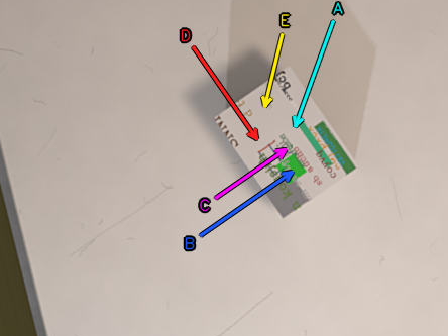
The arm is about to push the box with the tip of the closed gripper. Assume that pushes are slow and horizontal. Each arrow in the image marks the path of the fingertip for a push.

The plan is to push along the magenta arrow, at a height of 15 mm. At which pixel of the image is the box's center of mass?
(287, 145)

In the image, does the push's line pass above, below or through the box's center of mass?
Through it

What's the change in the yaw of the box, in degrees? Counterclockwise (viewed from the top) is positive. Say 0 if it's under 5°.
0
